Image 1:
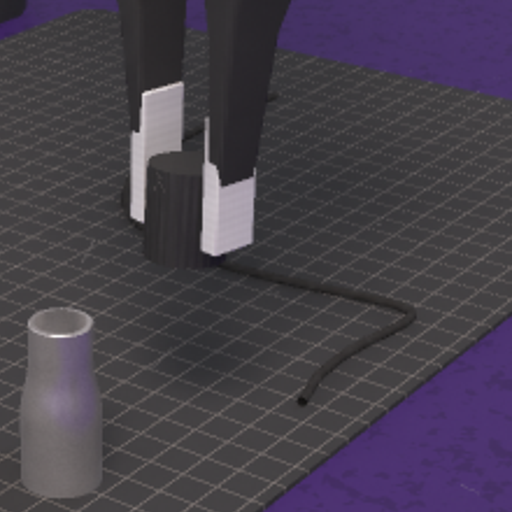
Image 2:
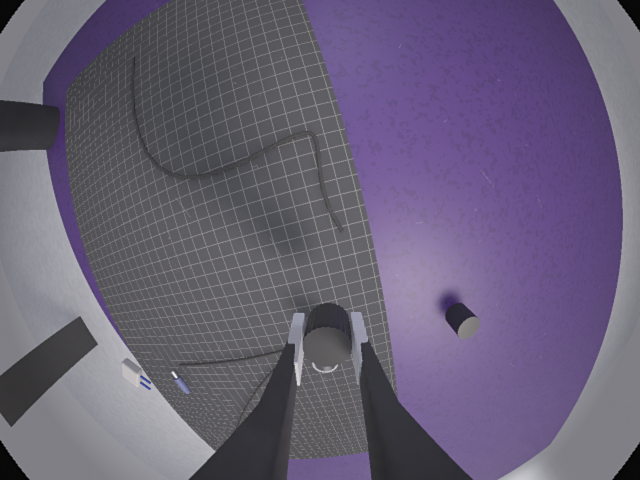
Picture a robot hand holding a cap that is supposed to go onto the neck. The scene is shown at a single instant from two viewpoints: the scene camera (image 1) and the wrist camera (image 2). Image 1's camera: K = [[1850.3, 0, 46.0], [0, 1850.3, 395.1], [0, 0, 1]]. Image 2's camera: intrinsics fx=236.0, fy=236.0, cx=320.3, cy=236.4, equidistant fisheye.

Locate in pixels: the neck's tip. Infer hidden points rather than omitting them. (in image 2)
[325, 364]
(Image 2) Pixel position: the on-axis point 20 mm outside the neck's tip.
[325, 385]
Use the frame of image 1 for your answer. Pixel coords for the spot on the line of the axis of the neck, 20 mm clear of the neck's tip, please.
[60, 254]
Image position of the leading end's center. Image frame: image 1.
[184, 255]
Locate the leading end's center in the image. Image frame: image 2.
[328, 321]
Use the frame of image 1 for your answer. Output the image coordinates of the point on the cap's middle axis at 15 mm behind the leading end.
[187, 204]
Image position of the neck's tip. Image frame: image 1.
[60, 321]
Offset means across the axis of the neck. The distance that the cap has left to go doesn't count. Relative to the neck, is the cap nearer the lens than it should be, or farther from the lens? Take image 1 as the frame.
Farther
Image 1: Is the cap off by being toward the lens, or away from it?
Away from the lens, 26 mm.
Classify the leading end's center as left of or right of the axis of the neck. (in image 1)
Right
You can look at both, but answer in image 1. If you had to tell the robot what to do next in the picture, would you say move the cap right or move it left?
I'd say move it left.
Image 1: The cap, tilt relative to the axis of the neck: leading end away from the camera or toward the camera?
Toward
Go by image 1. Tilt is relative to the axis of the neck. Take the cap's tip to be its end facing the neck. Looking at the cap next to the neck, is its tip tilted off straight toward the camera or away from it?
Its tip is tilted off toward the camera.
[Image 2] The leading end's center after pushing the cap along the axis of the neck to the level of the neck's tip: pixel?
[328, 313]
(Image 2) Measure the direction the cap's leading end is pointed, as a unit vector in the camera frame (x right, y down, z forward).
[0.06, -0.14, 0.99]
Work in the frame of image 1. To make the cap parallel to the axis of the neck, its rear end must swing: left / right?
Left
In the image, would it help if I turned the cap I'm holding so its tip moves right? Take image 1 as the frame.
Yes
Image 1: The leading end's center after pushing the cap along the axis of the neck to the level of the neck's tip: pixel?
[183, 282]
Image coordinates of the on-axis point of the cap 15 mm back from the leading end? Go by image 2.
[327, 334]
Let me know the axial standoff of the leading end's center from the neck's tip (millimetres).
9 mm
